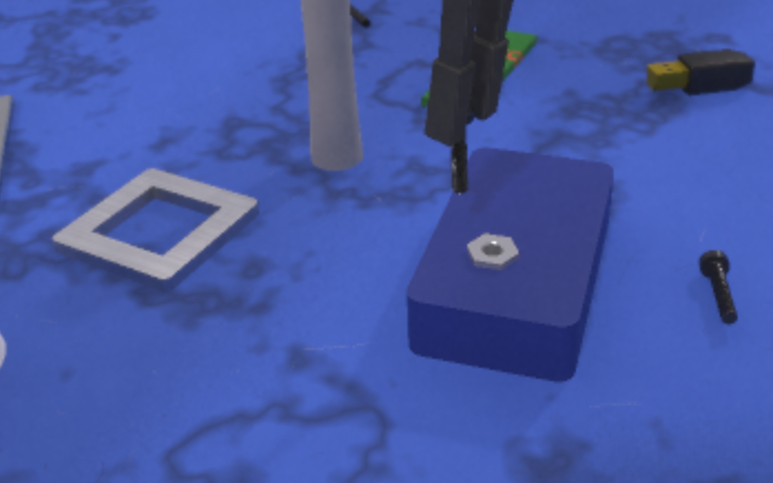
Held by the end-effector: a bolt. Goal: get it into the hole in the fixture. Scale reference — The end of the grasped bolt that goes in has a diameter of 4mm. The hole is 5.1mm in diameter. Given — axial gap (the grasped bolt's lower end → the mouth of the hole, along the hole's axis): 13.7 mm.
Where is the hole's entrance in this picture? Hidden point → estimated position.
(492, 248)
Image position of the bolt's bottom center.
(460, 189)
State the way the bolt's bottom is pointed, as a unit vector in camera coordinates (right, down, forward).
[0.07, 0.83, 0.55]
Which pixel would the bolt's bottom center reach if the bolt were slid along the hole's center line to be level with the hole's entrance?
(460, 235)
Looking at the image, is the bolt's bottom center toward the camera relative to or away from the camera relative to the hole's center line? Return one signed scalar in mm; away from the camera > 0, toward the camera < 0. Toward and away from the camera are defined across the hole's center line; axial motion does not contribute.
+5.2
